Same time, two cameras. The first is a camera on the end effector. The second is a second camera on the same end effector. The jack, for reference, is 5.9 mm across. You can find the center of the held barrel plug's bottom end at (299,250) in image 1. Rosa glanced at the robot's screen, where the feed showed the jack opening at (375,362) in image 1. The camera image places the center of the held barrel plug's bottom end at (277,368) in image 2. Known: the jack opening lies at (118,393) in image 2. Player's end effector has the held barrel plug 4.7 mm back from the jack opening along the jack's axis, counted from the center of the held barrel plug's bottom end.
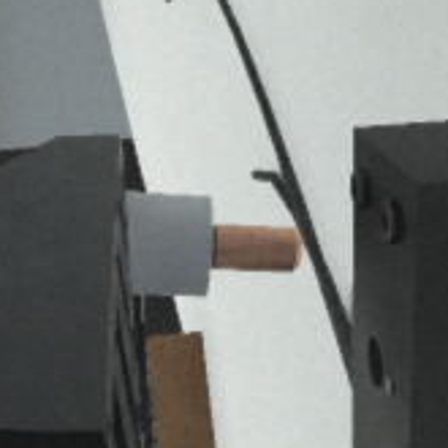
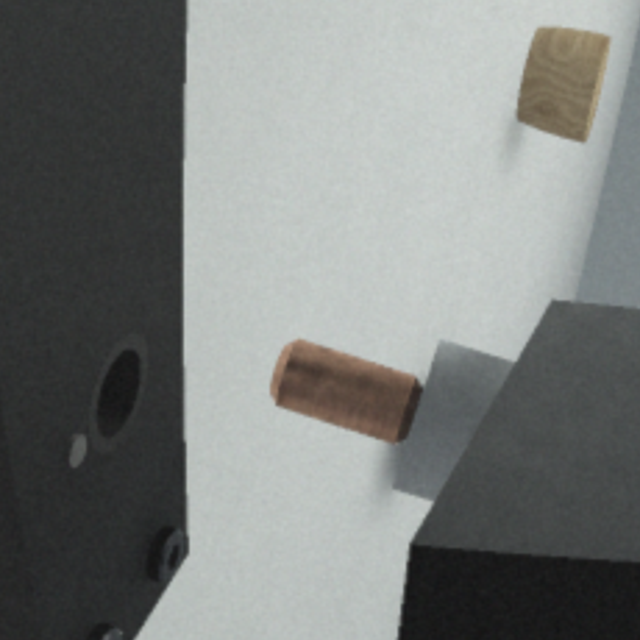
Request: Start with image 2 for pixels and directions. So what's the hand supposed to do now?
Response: Swing the held barrel plug's back end 8.3° closer to the camera, pivoting on its leading end. Move the held barrel plug 4.8 mm down in the image and 16.9 mm closer to the camera. Then slide it straight in.
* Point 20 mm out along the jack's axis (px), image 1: (196,384)
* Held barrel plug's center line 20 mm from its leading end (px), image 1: (131,242)
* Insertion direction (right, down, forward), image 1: [0.97, -0.09, 0.21]
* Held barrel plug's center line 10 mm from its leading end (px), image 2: (403,409)
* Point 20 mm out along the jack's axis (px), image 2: (424,487)
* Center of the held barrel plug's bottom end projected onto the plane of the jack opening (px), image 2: (221,352)
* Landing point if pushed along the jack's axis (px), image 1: (337,246)
